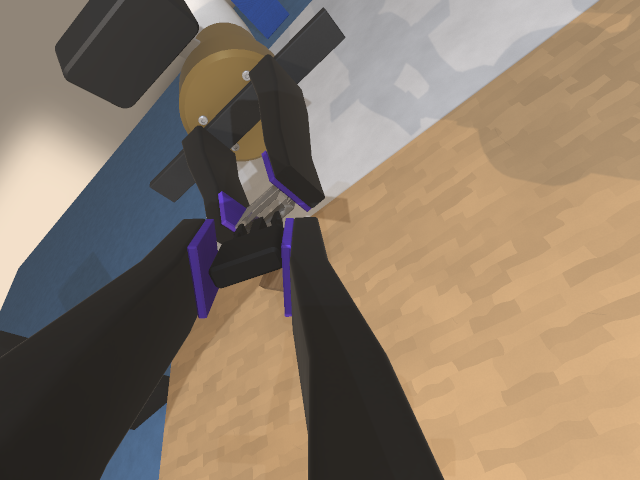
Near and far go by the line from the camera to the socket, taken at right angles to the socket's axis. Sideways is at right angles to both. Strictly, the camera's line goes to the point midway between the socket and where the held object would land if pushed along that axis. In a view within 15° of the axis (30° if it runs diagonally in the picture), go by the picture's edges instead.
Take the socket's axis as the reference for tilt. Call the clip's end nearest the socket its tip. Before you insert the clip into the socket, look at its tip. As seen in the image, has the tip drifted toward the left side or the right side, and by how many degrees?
The left side, 3 degrees
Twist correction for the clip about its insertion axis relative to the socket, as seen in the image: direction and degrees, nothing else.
counterclockwise 21°
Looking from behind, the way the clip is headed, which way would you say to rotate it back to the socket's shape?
Counterclockwise.
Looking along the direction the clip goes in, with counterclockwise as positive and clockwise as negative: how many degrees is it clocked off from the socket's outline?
-21°
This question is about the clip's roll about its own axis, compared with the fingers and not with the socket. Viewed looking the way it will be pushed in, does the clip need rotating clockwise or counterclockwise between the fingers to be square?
clockwise
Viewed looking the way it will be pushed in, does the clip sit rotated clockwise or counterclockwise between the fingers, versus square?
counterclockwise
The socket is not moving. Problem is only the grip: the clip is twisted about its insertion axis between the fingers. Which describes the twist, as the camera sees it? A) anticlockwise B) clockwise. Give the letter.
A
